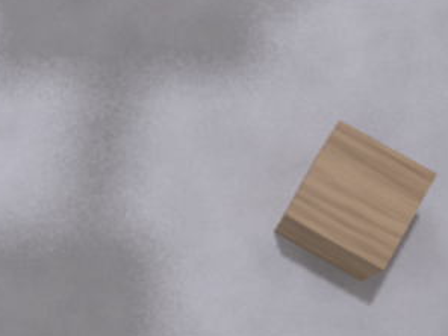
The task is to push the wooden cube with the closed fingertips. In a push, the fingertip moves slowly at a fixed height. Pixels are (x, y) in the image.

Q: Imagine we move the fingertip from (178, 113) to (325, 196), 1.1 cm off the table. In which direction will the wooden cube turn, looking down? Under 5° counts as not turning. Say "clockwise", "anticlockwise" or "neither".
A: neither

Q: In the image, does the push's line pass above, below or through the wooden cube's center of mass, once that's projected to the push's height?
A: Through it

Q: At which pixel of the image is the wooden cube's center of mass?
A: (351, 204)

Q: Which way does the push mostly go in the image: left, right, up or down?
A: right
